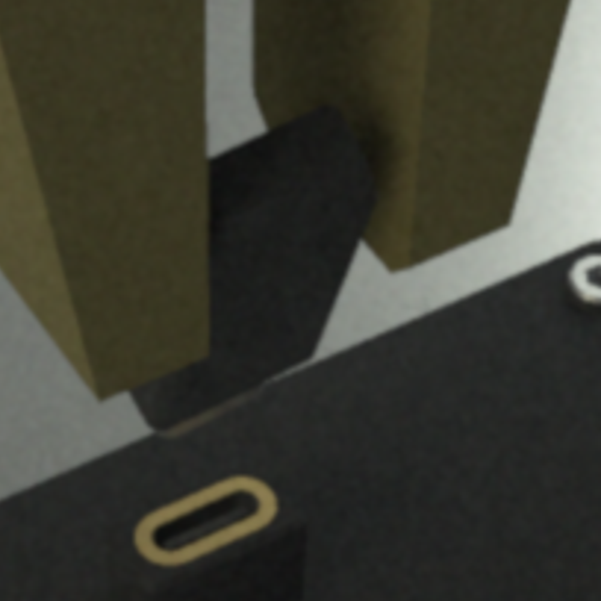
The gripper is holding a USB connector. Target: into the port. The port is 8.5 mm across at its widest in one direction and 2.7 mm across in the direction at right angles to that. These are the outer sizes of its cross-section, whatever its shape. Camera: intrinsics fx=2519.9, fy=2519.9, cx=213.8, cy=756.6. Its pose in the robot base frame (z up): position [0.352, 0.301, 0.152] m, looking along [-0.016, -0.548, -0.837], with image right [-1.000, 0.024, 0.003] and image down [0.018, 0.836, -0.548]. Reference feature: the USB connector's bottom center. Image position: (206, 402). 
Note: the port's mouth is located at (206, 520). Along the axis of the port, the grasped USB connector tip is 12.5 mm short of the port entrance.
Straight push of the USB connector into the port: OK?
Not yet. Swing the USB connector's top 6° left and 21° away from the camera, pivoting on its bottom. Then push it straight in.
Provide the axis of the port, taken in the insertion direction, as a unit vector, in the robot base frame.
[0.00, 0.00, -1.00]
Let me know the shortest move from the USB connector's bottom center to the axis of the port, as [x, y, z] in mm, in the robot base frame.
[0.0, 0.0, 0.0]
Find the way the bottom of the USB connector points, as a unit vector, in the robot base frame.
[0.10, -0.36, -0.93]
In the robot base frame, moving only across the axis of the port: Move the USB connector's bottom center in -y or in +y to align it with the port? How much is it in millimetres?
0 mm
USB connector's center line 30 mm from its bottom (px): (263, 214)
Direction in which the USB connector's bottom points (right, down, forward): [-0.11, 0.21, 0.97]
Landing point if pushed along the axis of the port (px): (206, 520)
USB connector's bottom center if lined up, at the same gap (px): (206, 402)
